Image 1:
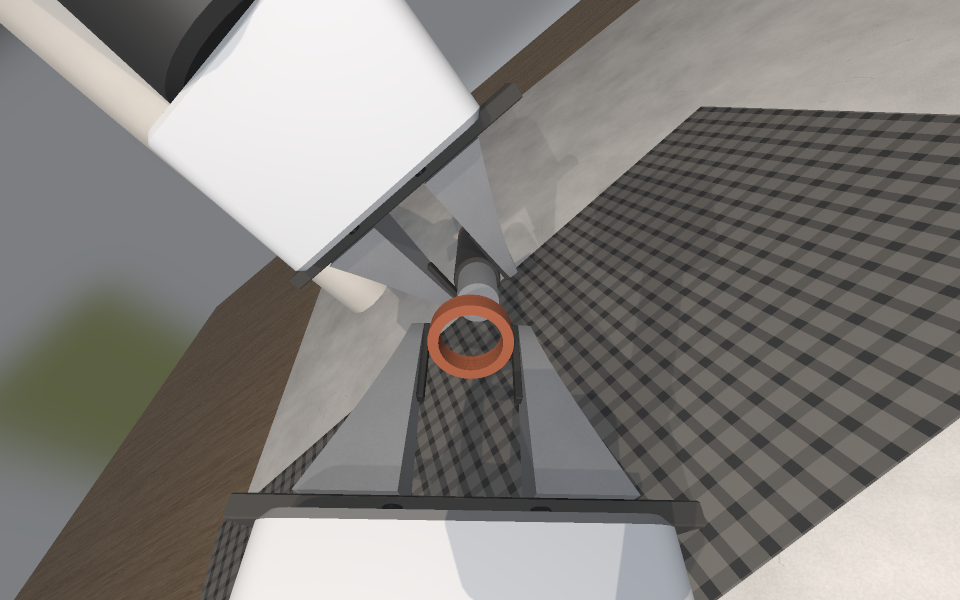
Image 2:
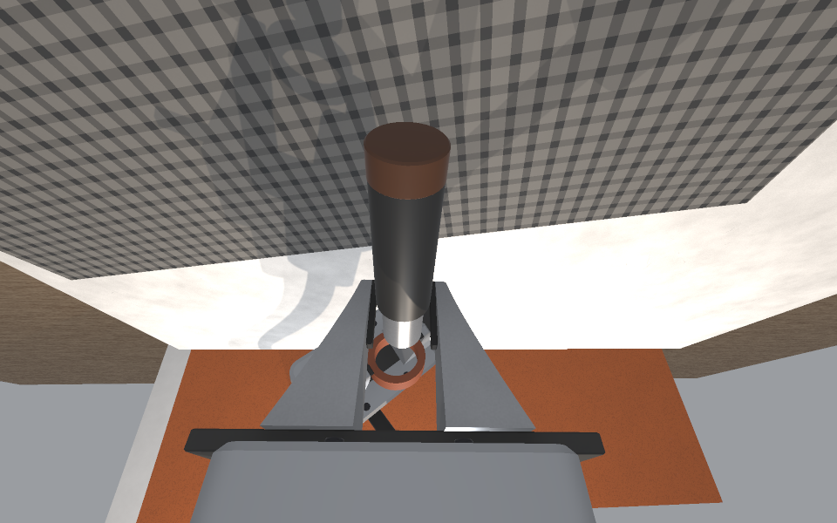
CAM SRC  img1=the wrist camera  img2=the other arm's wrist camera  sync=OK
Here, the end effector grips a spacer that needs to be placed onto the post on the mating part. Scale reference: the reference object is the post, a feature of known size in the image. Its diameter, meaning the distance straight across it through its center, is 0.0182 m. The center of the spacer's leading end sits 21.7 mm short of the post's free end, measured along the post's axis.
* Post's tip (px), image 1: [477, 302]
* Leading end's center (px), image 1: [471, 330]
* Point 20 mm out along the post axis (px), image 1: [478, 326]
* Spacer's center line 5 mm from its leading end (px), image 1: [470, 338]
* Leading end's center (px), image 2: [396, 354]
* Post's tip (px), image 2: [402, 330]
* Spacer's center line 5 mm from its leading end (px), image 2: [396, 358]
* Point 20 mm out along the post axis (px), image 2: [401, 351]
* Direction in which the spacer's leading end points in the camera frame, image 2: [0.05, -0.68, -0.73]
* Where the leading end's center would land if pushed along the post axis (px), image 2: [396, 332]
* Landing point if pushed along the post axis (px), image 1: [471, 304]
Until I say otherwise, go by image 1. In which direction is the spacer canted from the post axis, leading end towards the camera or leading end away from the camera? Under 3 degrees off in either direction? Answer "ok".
ok
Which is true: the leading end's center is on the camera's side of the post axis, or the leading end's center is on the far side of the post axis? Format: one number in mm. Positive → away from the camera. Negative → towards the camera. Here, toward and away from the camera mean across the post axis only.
0.8
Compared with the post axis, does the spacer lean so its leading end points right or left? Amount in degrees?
Right, 0.6 degrees
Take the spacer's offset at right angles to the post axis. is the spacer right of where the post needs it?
no
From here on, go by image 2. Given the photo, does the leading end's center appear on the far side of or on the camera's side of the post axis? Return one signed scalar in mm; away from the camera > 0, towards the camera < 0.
-1.1
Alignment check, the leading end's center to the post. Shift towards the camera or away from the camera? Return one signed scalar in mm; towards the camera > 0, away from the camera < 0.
-1.1
